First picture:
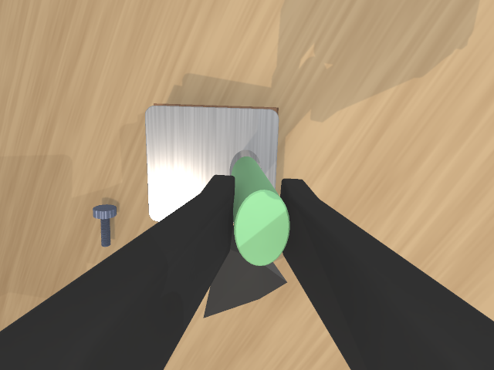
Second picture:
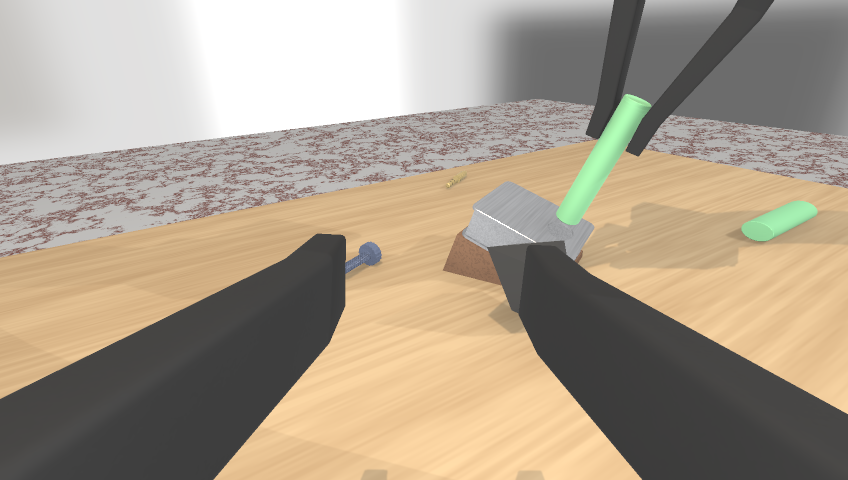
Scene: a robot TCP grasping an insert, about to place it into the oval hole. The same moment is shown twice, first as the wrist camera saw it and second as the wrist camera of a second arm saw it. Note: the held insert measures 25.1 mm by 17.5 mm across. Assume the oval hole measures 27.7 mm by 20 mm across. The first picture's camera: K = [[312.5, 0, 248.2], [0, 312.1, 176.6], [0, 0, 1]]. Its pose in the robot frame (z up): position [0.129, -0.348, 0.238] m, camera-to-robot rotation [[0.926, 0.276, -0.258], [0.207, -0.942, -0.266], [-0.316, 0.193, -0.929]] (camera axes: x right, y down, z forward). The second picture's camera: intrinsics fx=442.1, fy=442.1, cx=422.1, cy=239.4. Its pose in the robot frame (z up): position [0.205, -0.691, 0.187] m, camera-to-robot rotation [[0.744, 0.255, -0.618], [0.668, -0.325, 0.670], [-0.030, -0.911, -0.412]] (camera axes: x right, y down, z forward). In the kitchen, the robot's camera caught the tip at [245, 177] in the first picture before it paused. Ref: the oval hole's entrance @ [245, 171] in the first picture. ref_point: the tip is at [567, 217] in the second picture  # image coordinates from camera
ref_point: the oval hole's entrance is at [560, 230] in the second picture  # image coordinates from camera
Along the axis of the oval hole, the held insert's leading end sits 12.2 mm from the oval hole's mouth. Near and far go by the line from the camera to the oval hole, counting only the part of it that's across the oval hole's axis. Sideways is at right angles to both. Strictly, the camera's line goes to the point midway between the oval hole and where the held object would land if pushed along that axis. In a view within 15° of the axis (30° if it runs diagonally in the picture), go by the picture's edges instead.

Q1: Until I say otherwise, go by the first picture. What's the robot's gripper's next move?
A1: Tilt the insert's rear end 2.0° to the left, pivoting on its tip. Shift the insert 1.1 mm toward the top of the picture. Then slide it straight in.

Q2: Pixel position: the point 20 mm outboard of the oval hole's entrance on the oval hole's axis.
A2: [246, 178]

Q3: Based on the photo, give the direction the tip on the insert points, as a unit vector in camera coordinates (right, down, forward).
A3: [-0.07, -0.18, 0.98]

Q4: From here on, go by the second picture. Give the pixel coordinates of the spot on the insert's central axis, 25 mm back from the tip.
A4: [584, 188]

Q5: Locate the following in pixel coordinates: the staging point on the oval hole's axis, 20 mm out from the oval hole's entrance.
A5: [572, 208]

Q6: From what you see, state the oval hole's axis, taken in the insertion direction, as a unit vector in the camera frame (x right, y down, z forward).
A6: [-0.27, 0.79, 0.55]

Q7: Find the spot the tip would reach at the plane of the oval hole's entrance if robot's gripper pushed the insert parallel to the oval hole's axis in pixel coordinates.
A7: [560, 230]

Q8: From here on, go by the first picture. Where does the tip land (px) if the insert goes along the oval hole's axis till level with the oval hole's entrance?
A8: [245, 173]
